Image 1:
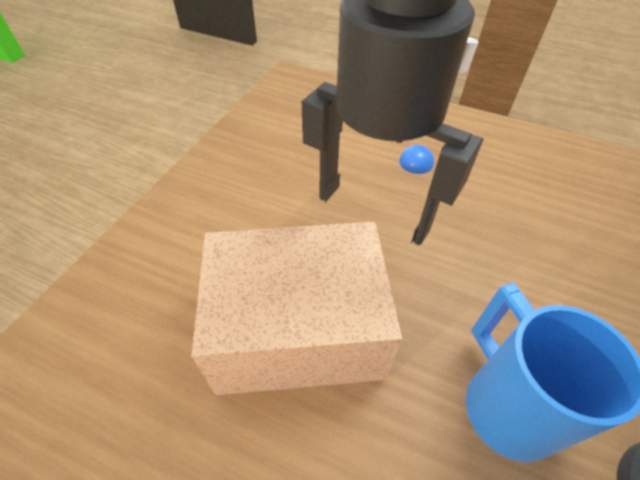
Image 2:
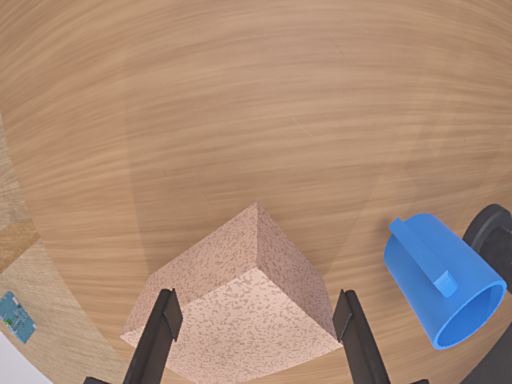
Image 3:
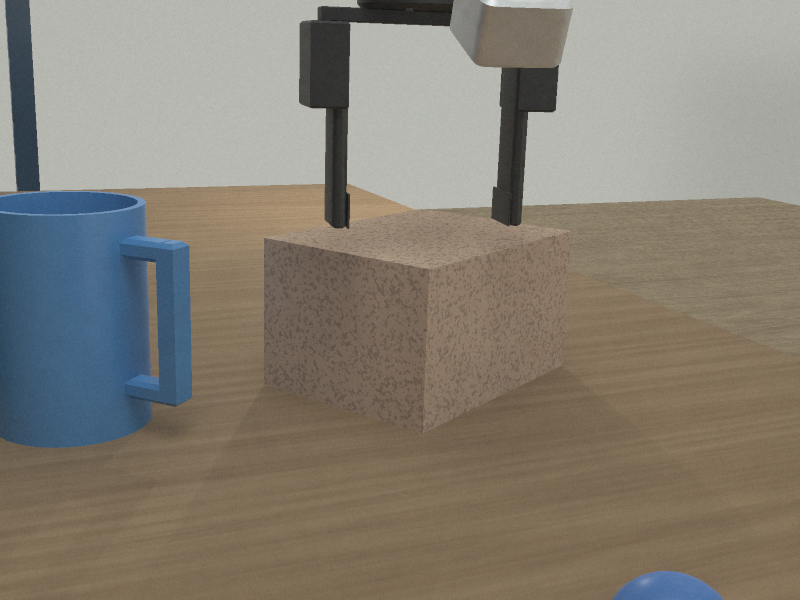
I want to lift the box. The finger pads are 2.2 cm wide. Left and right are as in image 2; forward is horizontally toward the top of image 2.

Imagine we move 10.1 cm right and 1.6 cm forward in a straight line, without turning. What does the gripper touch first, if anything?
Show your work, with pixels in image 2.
Path of the gripper's tip: (257, 308) to (450, 266)
Height above the table: 9.9 cm to 9.9 cm
Nothing is in the way.
Answer: Nothing
